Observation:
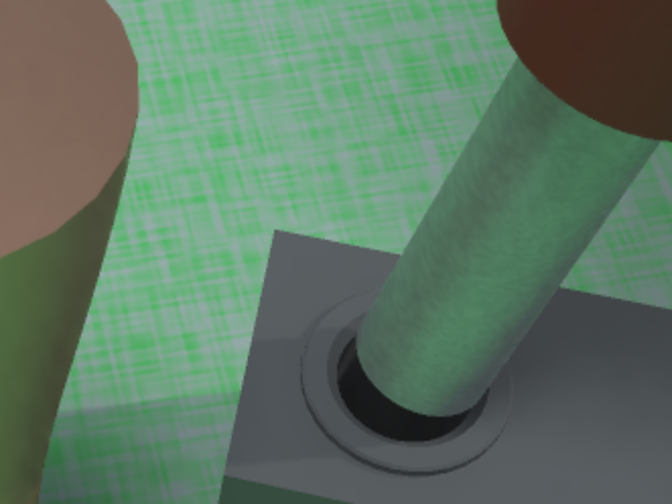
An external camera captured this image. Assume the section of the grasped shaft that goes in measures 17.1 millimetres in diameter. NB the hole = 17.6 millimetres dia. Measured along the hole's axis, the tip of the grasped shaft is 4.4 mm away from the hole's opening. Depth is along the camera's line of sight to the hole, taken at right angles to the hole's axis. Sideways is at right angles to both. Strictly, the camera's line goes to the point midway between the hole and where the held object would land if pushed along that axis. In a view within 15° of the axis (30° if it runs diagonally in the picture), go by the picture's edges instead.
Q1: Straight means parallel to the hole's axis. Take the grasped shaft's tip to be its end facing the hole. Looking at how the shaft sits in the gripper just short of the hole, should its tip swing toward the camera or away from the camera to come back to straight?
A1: Its tip should swing 9° away from the camera.
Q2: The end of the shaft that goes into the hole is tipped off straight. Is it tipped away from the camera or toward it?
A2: toward
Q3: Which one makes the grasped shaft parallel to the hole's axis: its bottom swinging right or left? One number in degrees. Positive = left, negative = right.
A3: -9
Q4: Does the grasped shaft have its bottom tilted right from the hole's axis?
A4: No
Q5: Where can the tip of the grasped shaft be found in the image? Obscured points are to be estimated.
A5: (419, 361)
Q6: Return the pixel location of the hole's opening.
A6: (407, 374)
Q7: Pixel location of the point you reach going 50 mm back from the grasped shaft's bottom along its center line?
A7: (593, 91)
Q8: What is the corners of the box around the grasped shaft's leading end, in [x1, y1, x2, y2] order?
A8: [360, 310, 479, 414]
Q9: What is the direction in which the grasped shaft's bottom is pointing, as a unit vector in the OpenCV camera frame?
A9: [-0.22, 0.63, 0.74]
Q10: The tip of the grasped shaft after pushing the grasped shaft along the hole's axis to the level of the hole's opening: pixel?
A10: (413, 379)
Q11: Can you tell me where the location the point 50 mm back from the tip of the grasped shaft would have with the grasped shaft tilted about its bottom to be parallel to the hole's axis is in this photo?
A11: (502, 116)
